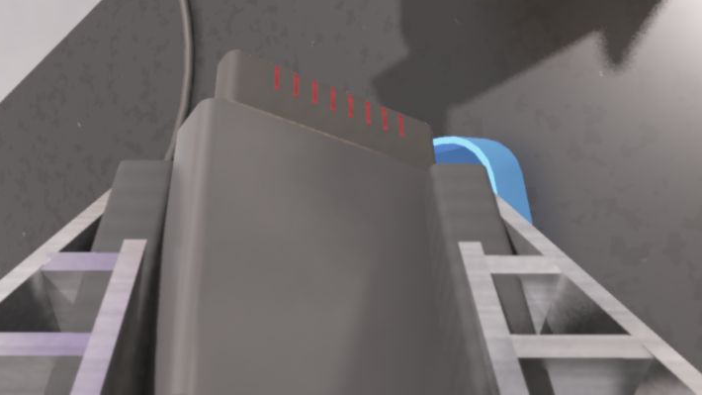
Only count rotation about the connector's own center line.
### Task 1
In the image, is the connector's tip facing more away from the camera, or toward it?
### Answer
away

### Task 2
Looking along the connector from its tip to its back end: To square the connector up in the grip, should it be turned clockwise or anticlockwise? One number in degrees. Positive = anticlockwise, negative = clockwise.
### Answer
-30

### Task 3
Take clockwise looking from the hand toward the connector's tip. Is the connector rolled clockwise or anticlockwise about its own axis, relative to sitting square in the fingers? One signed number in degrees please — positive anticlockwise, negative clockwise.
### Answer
-30
